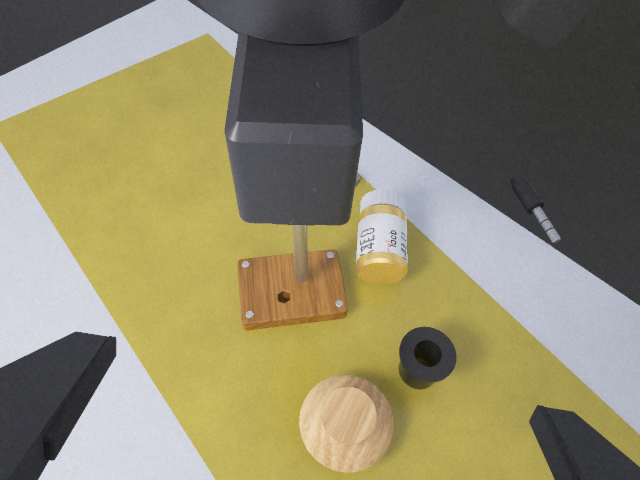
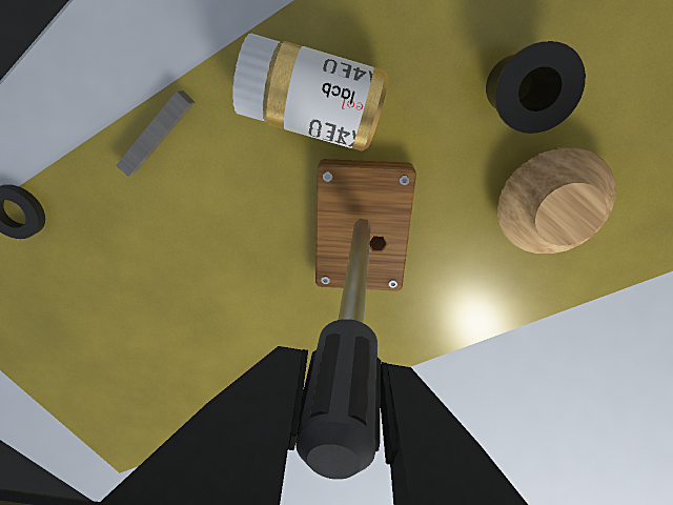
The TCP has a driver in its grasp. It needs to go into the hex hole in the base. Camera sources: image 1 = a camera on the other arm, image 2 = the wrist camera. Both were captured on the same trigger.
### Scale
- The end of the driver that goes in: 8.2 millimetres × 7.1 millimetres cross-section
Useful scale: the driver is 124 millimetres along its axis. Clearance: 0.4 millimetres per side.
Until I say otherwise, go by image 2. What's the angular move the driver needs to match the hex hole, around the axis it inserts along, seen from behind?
9 degrees counterclockwise

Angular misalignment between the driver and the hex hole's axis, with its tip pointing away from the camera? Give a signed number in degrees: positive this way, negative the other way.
-1

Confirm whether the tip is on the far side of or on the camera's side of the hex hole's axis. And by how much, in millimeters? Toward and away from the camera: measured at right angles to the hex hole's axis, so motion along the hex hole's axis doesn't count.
camera's side, 13.5 mm

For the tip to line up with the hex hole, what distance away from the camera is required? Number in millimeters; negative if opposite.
13.5

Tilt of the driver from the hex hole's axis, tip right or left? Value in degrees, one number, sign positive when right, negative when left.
3

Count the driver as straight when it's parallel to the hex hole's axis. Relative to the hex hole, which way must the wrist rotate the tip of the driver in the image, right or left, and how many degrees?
Left, 3 degrees
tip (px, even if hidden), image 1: [301, 277]
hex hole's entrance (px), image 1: [284, 296]
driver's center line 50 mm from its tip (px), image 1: [300, 231]
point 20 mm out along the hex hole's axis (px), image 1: [283, 281]
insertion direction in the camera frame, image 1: [-0.04, 0.54, 0.84]
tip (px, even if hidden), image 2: [362, 225]
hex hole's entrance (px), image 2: [377, 243]
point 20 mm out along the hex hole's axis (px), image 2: [379, 262]
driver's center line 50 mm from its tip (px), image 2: [356, 278]
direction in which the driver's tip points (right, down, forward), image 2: [0.11, -0.46, 0.88]
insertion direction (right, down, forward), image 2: [0.05, -0.45, 0.89]
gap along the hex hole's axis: 6.5 mm
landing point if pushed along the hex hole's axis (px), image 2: [362, 220]
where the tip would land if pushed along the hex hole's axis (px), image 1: [301, 282]

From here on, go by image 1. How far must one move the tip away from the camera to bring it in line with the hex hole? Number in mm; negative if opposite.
-9.6
